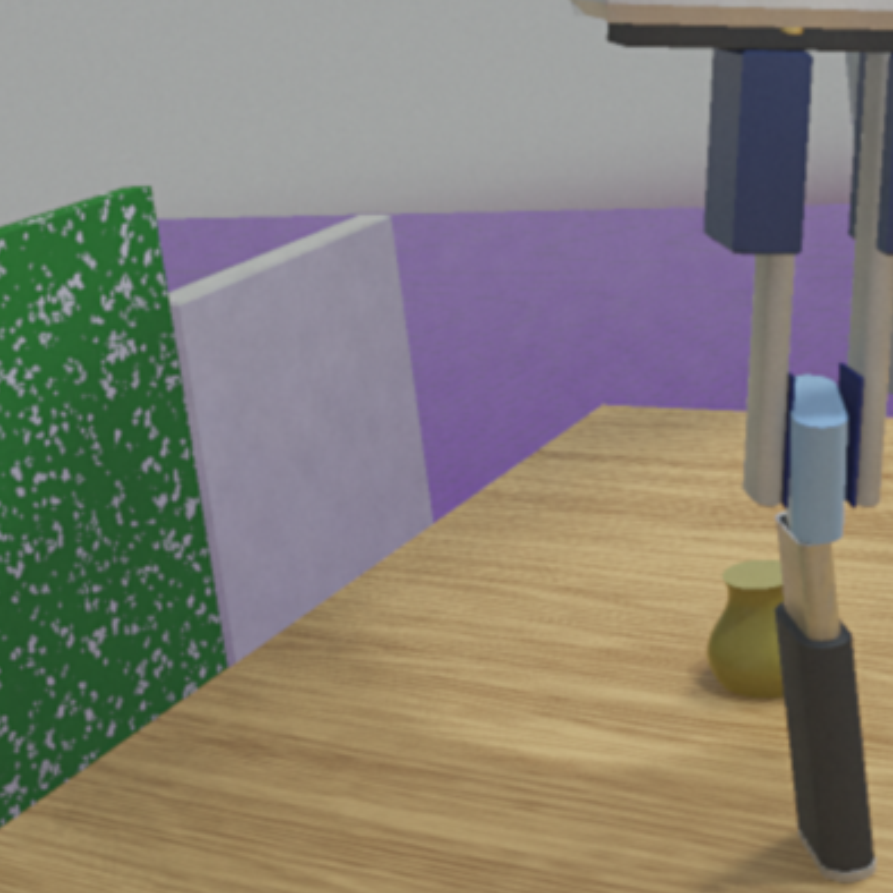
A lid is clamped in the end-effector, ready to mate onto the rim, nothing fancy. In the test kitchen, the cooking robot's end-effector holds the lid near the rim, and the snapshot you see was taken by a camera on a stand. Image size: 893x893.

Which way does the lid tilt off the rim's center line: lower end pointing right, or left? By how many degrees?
6° left

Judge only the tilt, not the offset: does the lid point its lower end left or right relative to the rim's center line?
left

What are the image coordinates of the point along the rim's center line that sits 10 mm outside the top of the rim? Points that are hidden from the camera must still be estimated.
[798, 489]

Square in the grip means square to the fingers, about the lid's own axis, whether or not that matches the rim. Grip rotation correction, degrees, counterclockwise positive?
+9°

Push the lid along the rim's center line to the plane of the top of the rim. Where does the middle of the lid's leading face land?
[814, 533]

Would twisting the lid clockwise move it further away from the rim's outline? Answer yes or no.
Yes

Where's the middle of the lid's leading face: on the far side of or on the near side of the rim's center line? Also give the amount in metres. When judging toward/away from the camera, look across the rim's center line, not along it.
0.0045 m to the near side

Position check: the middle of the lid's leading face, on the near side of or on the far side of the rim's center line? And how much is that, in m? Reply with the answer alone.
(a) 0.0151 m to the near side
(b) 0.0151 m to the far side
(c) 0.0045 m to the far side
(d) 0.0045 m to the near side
d

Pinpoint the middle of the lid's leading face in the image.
[812, 515]

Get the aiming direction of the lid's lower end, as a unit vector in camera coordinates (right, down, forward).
[0.05, 0.95, 0.31]

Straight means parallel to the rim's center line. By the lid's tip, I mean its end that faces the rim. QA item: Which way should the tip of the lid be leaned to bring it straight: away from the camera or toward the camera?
The tip should be leaned 8° toward the camera.

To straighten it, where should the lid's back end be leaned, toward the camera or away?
It should be leaned away from the camera.

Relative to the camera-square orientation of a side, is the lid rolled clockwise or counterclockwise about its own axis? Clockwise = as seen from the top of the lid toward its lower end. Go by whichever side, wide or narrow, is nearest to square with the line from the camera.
counterclockwise
